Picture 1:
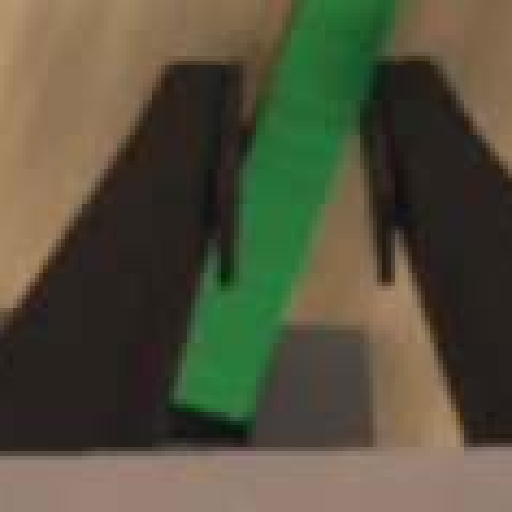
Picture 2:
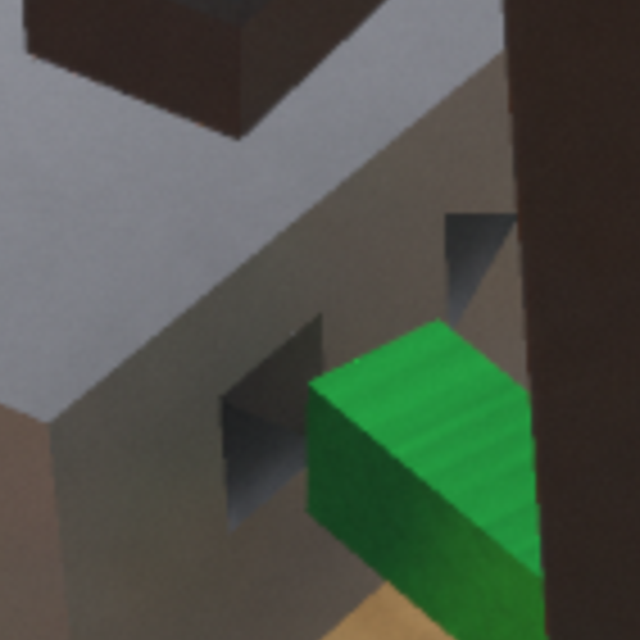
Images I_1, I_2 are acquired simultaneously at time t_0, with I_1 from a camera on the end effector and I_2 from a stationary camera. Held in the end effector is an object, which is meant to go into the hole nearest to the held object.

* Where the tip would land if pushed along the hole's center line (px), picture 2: [279, 373]
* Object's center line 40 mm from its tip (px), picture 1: [316, 76]
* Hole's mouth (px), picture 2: [275, 422]
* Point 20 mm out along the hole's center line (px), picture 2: [555, 542]
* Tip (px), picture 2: [364, 409]
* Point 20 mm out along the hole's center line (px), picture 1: [216, 268]
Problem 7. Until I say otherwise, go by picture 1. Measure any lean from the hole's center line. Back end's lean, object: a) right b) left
a
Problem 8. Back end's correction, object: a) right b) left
b
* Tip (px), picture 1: [203, 388]
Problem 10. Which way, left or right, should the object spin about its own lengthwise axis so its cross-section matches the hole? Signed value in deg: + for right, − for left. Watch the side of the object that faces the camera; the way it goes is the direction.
1
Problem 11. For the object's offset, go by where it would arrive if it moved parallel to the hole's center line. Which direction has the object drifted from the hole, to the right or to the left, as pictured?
It has drifted to the left.
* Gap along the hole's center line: 6.1 mm
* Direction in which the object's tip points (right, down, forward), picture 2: [-0.65, -0.60, 0.47]
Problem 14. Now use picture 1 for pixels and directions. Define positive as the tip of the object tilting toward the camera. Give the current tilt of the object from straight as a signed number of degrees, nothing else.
4
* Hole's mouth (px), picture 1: [208, 415]
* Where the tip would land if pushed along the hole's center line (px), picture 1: [200, 432]
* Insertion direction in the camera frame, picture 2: [-0.83, -0.40, 0.39]
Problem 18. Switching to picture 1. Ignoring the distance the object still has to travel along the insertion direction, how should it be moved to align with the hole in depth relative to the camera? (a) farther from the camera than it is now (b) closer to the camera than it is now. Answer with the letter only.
a
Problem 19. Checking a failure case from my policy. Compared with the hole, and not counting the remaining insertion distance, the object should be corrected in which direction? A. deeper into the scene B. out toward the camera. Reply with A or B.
A
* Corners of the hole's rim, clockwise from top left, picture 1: [170, 385], [251, 390], [249, 446], [163, 441]
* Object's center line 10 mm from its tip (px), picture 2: [474, 501]
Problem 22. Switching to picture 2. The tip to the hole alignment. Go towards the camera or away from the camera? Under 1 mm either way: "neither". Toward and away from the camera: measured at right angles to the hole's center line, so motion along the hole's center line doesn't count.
Away
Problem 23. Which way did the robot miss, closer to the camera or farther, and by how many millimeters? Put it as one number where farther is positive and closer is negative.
-1.6 mm
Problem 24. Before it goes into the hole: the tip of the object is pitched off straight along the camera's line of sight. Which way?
Away from the lens
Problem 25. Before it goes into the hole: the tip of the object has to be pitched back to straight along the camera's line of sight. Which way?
Toward the lens
